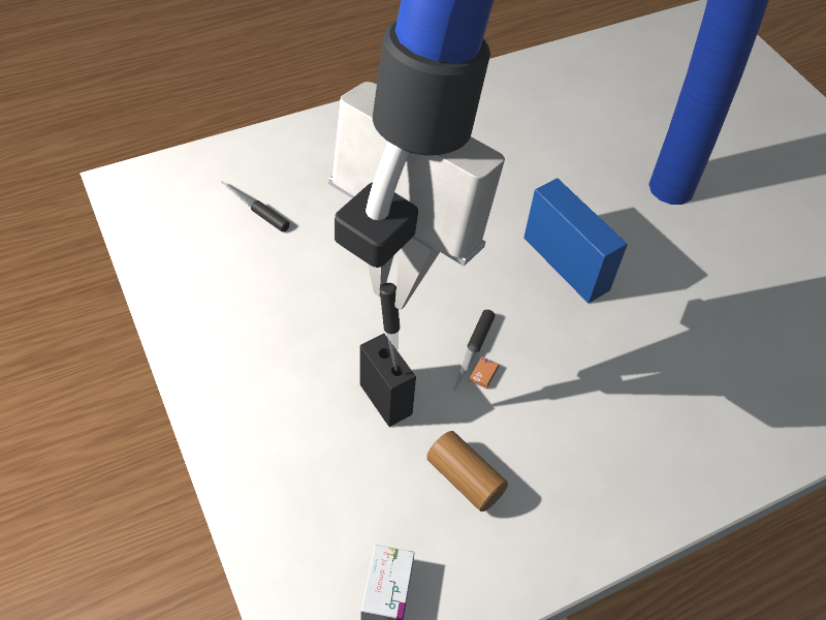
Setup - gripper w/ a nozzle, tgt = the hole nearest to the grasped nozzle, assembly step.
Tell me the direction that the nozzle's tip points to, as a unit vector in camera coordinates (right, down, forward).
[0.05, 0.70, 0.71]
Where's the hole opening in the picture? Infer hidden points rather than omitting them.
[397, 370]
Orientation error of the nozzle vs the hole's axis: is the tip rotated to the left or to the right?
Right
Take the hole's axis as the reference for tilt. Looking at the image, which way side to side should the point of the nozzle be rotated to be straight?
Left
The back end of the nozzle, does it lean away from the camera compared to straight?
Yes
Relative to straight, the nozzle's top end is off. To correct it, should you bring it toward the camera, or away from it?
toward
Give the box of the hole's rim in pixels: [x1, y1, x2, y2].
[391, 365, 403, 376]
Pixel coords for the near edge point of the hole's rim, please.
[396, 376]
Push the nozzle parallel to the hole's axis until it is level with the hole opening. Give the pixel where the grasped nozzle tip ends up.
[395, 374]
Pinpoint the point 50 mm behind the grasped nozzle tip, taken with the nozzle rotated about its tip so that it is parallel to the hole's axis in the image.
[398, 333]
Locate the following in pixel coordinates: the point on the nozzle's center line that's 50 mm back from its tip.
[391, 325]
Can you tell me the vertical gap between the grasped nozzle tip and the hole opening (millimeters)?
7 mm
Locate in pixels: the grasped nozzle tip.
[396, 370]
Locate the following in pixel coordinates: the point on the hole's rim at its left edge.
[391, 370]
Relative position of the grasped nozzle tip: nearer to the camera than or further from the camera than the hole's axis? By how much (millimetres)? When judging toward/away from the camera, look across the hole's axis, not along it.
Nearer, 4 mm
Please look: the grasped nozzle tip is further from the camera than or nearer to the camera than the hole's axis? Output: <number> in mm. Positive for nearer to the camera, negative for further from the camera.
4
